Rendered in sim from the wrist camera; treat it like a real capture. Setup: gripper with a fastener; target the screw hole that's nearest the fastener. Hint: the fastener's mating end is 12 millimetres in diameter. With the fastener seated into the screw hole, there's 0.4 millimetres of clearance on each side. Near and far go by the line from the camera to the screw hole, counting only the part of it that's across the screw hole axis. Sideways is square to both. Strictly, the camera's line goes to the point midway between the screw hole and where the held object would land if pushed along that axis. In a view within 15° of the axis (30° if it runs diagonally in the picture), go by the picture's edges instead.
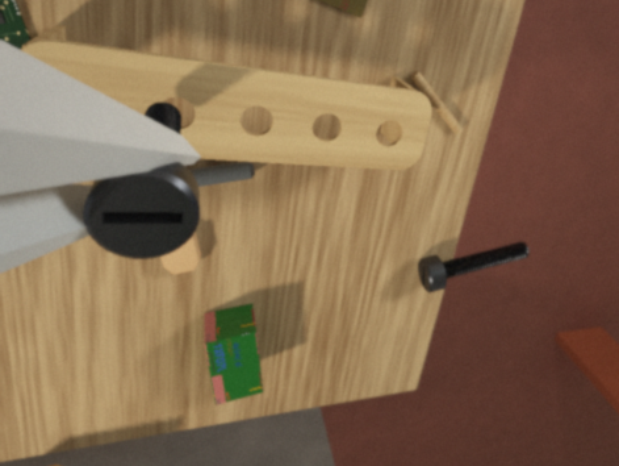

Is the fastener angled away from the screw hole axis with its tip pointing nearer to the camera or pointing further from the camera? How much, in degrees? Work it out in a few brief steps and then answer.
If it were straight, the fastener would be seen about 19° from end-on
It's seen about 17° from end-on
Its rear end leans 19 - 17 = 2° nearer to the camera, so its tip points further from the camera
=> 2 degrees further
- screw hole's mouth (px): (176, 113)
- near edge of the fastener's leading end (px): (166, 101)
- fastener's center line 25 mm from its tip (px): (158, 140)
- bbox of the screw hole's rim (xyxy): [157, 97, 195, 129]
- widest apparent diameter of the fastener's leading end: 37 px
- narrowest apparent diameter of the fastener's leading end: 31 px
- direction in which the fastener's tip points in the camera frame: [-0.39, -0.39, 0.84]
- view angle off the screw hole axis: 18 degrees
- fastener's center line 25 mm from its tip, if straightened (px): (157, 142)
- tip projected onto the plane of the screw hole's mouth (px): (164, 110)
